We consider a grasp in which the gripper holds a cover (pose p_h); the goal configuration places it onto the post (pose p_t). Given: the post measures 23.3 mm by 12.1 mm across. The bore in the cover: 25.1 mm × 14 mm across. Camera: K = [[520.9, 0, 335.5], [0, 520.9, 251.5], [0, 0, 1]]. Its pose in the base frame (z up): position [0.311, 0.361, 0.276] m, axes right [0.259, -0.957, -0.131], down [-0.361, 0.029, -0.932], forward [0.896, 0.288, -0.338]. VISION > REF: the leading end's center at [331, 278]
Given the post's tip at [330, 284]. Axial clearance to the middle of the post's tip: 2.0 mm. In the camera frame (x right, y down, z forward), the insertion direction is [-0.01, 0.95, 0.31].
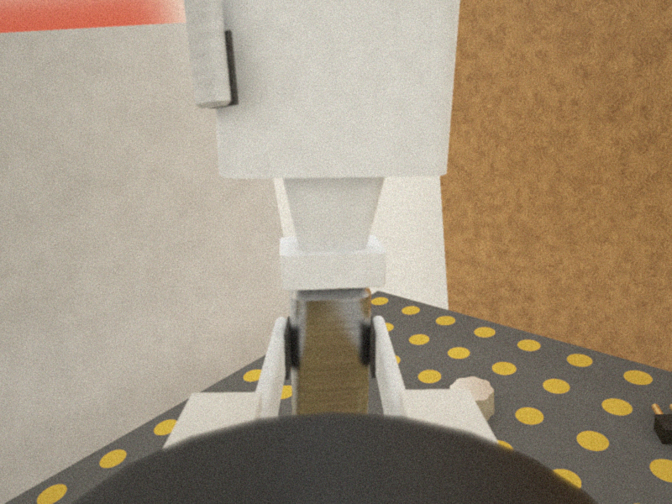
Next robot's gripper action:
It's lined up and straight, so slide it straight on.
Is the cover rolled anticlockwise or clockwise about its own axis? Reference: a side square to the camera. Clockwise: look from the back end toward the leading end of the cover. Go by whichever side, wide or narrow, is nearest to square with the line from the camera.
anticlockwise
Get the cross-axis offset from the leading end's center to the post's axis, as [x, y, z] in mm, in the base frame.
[-0.4, 0.1, 0.0]
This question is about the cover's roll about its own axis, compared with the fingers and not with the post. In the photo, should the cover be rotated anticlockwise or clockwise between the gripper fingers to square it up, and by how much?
It should be rotated 29° anticlockwise between the fingers.
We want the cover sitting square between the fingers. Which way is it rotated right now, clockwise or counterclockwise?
Right now it's rotated clockwise, by 29°.
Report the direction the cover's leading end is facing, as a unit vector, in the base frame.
[-0.07, 0.13, -0.99]
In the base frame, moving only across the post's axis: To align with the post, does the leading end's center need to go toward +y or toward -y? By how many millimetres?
0 mm
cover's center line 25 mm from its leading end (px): [332, 191]
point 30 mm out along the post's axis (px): [330, 180]
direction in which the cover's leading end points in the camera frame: [-0.01, 0.95, 0.31]
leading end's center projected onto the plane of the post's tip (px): [331, 284]
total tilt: 0°
